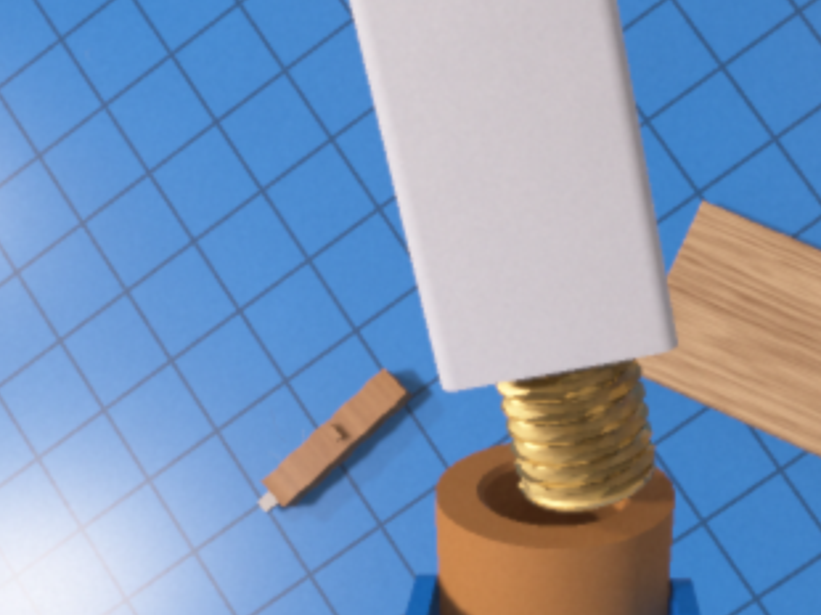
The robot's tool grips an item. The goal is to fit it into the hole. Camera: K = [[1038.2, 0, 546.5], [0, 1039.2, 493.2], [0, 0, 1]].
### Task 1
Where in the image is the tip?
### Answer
(589, 476)

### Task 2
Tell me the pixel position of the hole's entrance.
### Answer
(555, 488)

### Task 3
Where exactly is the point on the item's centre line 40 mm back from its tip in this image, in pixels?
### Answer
(514, 116)

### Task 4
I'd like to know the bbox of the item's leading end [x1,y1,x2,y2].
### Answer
[527, 444, 652, 511]

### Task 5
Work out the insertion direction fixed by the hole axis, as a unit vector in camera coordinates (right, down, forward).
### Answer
[-0.01, 0.89, 0.46]

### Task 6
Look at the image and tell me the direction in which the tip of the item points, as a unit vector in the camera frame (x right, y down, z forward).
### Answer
[0.20, 0.84, 0.50]

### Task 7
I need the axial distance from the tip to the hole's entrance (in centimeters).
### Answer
0.4 cm

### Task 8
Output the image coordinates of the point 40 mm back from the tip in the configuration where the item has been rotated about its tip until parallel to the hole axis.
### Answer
(601, 103)

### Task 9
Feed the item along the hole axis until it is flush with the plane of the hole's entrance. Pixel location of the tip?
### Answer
(588, 510)

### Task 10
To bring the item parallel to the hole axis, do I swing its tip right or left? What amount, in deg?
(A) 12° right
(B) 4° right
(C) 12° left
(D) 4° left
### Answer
C

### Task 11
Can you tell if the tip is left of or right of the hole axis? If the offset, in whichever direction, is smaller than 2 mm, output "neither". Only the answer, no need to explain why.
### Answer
right

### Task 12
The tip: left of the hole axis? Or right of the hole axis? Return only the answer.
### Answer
right

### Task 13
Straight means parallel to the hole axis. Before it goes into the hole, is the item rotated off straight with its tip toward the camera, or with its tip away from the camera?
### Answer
It's rotated with its tip away from the camera.

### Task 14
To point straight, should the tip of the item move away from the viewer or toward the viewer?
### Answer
toward

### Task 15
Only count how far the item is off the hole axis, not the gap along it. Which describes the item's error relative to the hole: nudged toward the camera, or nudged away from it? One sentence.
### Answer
It's nudged toward the camera.

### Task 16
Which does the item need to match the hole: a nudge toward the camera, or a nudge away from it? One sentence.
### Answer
It needs a nudge away from the camera.
